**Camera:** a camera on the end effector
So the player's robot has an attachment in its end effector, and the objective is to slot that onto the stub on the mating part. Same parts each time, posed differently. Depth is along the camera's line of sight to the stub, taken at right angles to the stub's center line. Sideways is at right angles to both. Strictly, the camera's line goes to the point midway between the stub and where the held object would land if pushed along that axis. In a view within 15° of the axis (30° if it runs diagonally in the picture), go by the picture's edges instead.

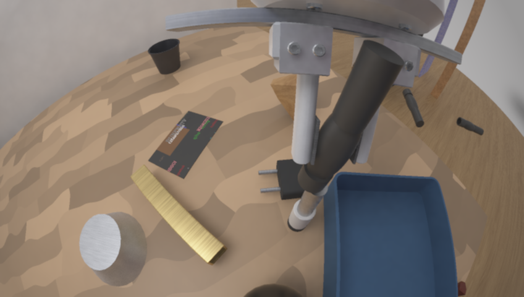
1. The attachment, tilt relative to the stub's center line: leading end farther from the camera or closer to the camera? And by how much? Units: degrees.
3 degrees closer
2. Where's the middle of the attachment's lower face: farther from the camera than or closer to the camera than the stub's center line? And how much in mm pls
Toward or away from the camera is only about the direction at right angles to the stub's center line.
0 mm
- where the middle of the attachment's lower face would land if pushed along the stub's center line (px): [310, 182]
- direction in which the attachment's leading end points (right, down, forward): [-0.11, 0.59, 0.80]

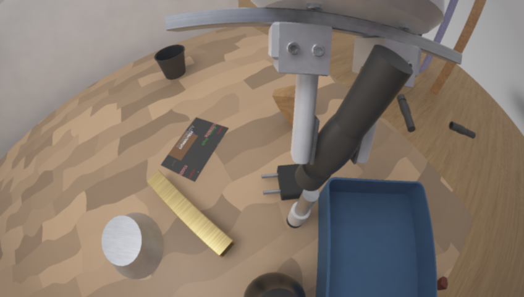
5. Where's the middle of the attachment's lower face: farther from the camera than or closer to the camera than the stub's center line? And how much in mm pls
7 mm closer
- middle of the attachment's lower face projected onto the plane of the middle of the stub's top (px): [299, 197]
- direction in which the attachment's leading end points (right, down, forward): [-0.16, 0.55, 0.82]

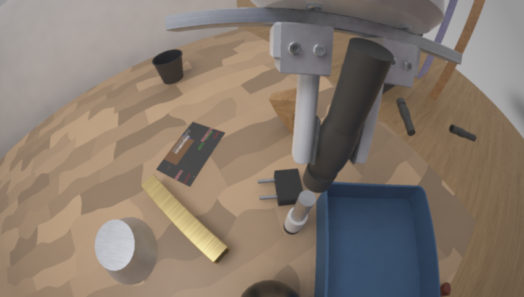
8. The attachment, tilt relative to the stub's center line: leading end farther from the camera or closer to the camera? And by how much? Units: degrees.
0 degrees
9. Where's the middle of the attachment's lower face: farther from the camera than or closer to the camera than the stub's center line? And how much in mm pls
0 mm
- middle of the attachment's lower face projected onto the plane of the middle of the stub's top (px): [307, 198]
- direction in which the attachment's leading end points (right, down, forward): [-0.01, 0.60, 0.80]
